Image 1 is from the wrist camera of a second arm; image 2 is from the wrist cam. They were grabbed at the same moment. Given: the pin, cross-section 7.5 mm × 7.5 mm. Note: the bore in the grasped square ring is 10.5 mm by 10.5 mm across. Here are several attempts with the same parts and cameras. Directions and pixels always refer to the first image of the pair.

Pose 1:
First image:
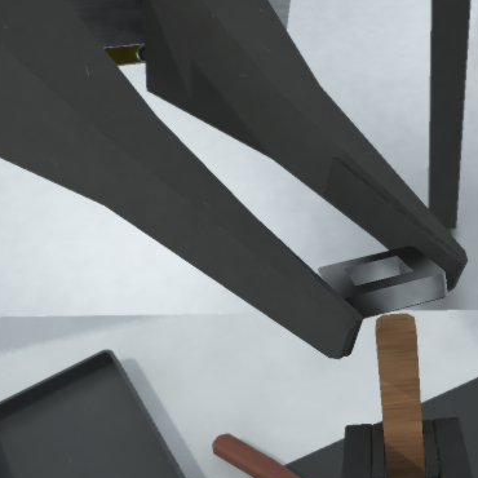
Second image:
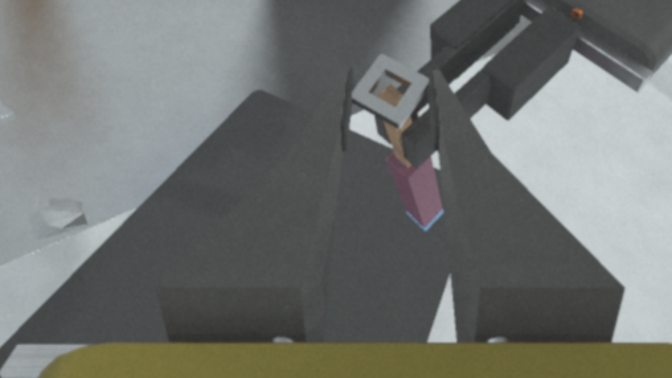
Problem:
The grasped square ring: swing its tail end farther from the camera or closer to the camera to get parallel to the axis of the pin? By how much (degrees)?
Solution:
6 deg farther
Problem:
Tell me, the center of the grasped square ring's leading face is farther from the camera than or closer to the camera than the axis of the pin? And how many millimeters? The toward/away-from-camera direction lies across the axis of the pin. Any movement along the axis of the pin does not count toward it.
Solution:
1 mm farther
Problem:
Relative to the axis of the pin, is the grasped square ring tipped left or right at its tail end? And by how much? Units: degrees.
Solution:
6 deg left
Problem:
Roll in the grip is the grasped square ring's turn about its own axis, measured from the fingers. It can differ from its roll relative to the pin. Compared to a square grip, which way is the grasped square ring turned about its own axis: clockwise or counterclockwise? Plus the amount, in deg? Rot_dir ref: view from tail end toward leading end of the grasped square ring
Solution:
32 deg clockwise
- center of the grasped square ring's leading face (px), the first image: [381, 293]

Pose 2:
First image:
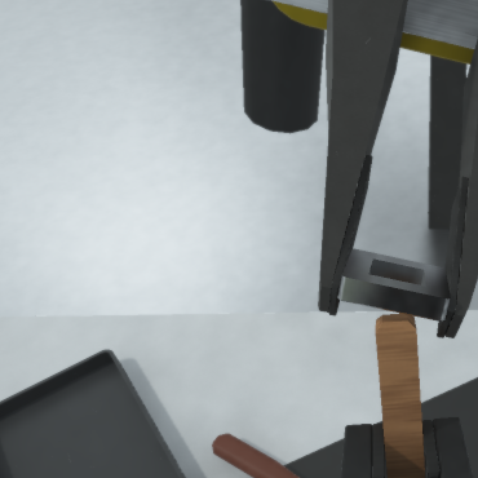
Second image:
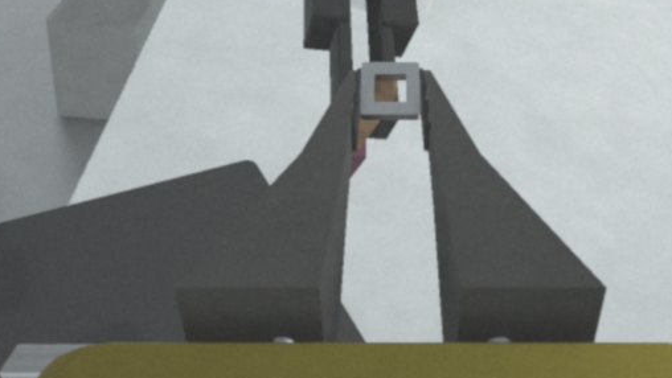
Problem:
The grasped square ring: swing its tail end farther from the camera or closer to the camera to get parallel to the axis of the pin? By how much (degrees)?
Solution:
4 deg farther
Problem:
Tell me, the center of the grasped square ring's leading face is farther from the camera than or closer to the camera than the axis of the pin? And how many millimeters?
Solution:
5 mm farther
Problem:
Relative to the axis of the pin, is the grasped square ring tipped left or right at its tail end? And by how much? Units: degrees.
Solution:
16 deg right
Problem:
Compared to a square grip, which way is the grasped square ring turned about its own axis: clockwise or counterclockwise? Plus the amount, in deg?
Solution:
0 deg
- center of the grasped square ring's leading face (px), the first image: [393, 294]

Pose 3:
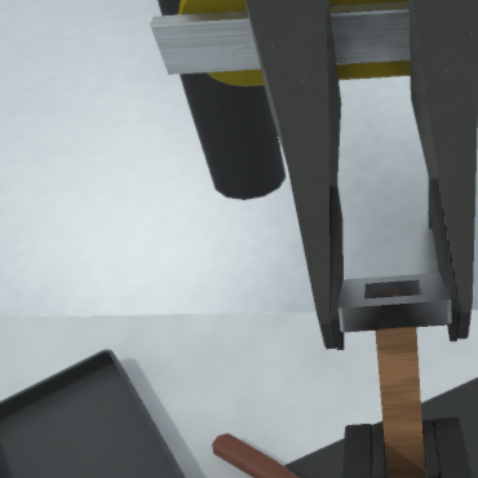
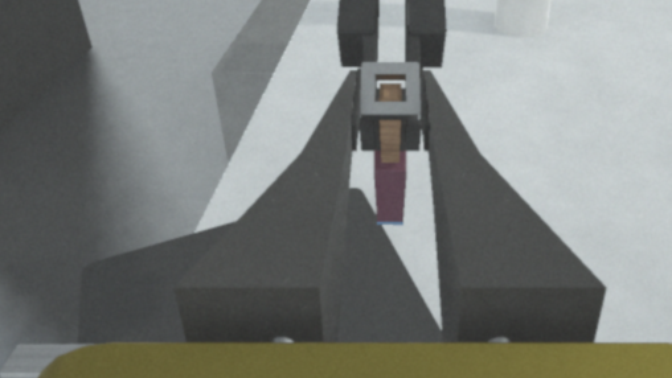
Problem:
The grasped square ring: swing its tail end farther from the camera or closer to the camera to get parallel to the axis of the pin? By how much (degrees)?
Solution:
0 deg
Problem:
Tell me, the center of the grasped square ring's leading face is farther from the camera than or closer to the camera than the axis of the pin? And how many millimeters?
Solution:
1 mm farther
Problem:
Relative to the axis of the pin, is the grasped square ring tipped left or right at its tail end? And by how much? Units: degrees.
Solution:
0 deg
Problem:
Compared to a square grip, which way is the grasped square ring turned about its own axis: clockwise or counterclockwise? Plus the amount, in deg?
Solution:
0 deg
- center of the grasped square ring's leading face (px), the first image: [394, 312]
